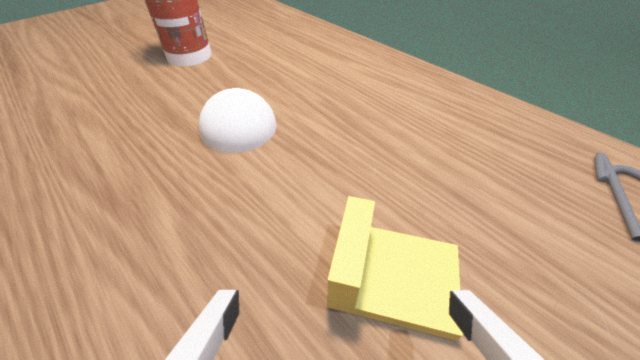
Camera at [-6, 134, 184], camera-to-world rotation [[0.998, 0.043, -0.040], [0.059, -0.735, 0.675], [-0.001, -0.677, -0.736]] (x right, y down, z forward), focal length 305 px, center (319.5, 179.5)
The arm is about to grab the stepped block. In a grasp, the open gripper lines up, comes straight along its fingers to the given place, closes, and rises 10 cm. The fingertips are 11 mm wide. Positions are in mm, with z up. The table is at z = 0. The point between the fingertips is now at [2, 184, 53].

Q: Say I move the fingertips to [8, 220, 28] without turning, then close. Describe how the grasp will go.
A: It's held firmly, and lifts cleanly.

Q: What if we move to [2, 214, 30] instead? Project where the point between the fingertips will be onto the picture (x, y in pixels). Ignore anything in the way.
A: [341, 263]

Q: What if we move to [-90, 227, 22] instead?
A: [190, 242]
